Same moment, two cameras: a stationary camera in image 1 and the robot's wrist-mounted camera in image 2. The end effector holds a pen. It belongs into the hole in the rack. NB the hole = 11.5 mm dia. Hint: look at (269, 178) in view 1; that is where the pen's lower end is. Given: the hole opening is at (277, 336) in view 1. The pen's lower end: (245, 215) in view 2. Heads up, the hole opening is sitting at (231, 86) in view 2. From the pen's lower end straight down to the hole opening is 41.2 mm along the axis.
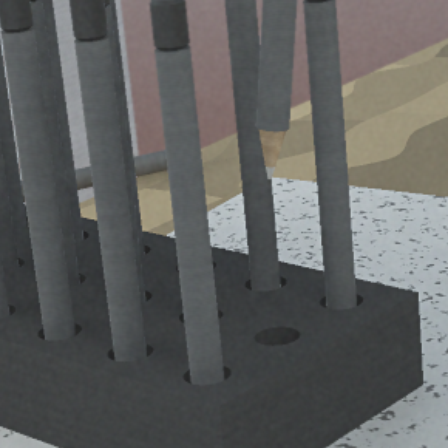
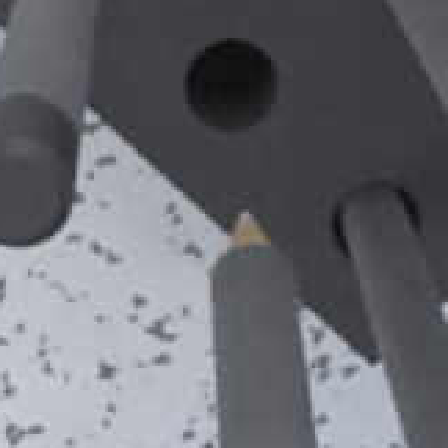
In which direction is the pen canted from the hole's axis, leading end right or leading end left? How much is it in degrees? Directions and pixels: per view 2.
1 deg right

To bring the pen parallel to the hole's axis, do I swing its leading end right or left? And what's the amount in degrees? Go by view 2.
1 deg left

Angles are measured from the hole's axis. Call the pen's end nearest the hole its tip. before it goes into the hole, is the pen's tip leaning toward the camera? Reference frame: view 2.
yes

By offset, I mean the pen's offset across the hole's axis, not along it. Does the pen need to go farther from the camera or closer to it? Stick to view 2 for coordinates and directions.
Closer to the camera, by 1.5 mm.

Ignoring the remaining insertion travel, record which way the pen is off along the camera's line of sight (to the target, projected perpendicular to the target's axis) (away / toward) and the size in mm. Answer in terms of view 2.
Away, 1.5 mm
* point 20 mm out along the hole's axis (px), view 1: (270, 261)
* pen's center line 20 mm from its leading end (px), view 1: (274, 98)
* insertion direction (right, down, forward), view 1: [0.08, 0.94, 0.34]
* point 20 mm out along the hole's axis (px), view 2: (238, 136)
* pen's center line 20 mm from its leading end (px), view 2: (255, 319)
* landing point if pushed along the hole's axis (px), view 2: (229, 98)
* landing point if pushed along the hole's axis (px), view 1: (283, 335)
